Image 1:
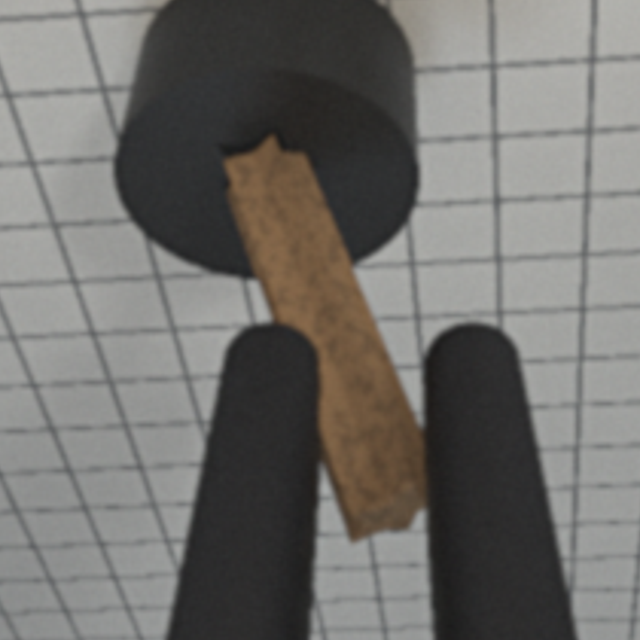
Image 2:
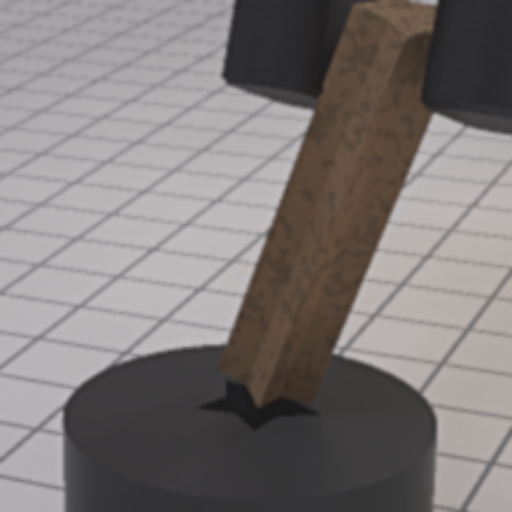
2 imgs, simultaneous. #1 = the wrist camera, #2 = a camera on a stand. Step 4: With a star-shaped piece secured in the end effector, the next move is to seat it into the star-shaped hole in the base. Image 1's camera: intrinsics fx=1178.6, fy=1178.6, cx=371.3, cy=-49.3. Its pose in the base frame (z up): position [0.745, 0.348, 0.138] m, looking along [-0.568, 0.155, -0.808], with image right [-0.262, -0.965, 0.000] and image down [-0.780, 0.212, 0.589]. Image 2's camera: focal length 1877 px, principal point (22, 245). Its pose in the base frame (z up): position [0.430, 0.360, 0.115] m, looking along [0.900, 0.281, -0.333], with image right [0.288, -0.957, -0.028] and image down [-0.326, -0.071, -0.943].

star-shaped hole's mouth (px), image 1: (264, 165)
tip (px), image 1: (260, 165)
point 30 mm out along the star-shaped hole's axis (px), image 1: (245, 350)
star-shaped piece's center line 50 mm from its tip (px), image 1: (395, 513)
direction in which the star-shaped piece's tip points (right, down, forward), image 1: [-0.36, -0.62, 0.70]
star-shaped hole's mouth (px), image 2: (259, 403)
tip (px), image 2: (266, 378)
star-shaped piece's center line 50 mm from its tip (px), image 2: (410, 14)
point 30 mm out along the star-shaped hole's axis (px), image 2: (262, 160)
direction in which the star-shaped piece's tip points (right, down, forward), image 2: [-0.23, 0.80, 0.56]
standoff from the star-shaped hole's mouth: 2 mm
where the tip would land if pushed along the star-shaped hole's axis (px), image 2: (265, 395)
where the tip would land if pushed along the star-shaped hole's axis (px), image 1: (262, 154)
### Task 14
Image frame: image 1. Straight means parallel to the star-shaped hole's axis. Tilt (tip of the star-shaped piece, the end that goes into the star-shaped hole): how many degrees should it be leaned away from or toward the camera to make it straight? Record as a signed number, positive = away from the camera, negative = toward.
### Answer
2.7°
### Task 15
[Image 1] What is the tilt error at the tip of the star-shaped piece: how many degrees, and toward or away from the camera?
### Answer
2.7° toward the camera
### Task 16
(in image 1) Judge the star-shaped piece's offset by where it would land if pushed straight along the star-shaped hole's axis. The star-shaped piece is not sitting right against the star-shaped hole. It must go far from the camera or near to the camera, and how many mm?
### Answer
Far from the camera, by 2 mm.
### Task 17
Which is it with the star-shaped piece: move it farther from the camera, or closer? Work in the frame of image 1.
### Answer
Move it farther from the camera, 2 mm.
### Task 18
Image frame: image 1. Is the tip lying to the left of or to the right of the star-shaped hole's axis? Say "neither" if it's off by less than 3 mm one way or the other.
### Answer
neither
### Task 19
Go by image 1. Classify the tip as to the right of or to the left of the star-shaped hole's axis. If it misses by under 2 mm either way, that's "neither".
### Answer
neither
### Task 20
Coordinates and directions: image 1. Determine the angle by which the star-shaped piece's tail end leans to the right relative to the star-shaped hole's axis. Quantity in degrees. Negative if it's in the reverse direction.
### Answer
+21.3
